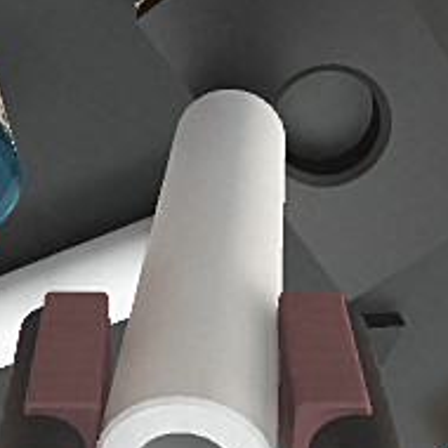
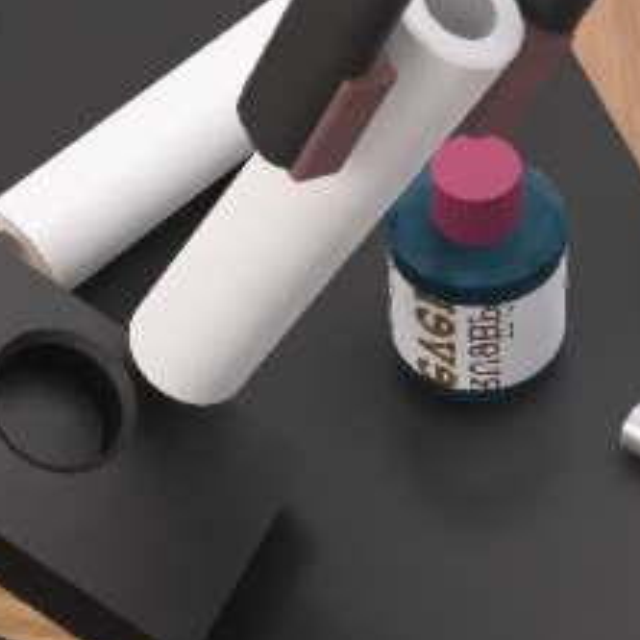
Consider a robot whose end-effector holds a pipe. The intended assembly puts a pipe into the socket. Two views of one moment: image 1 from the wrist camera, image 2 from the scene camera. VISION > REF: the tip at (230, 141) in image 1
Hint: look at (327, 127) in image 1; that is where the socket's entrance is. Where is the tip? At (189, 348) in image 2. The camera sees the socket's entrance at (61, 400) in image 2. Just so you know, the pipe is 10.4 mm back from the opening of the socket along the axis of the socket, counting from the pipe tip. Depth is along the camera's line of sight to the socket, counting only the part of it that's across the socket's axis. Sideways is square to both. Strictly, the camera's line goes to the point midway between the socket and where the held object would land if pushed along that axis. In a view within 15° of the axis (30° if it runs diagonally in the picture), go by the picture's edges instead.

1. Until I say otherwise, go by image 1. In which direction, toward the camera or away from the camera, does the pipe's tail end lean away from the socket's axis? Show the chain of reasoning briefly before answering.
Tip at (230, 141)
50 mm back along its center line: (213, 261)
If it were straight, that would be at (243, 240)
The difference has a component of 13.4 px away from the camera
At about 5.52 px/mm, that's 13.4 / 5.52 = 2.4 mm
Its tail end leans asin(2.4 / 50) = 3° that way, so its tip points toward the camera
Final answer: away
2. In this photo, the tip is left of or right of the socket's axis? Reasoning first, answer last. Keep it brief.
Tip at (230, 141), socket at (327, 127)
Gap along the axis ≈ 10.4 mm
Pushed straight in, it lands at (227, 126)
Its miss has a component of 95.6 px left
Scale that way ≈ 4.68 px/mm
Offset = 95.6 / 4.68 = 20.4 mm
Final answer: left
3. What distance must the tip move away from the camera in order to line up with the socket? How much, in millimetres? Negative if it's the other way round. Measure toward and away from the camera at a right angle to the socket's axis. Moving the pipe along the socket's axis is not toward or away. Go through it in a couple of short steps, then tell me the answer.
Image 1: tip at (230, 141), socket at (327, 127)
Image 2: tip at (189, 348), socket at (61, 400)
Let g be the gap along the axis, d the offset away from image 1's camera, and s the offset to the right in image 1
s ≈ -20.4 mm
In image 1 it looks -5.3 mm out along the axis: 0.34 g + 0.93 d + 0.12 s = -5.3
In image 2 it looks 20.6 mm out along the axis: 0.5 g + 0.23 d - 0.83 s = 20.6
Solving: g = 10.5 mm, d = -6.9 mm
Final answer: +6.9
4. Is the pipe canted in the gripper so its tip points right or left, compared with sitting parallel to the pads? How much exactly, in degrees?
6° right
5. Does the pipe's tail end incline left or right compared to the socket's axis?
left
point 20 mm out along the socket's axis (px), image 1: (340, 158)
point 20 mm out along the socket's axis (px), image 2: (98, 352)
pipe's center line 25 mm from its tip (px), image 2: (247, 273)
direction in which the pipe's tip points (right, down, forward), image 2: [-0.47, 0.54, 0.70]
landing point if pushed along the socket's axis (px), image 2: (168, 372)
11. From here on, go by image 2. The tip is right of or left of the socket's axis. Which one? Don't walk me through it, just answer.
right
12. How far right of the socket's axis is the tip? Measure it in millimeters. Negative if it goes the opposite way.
+11.6
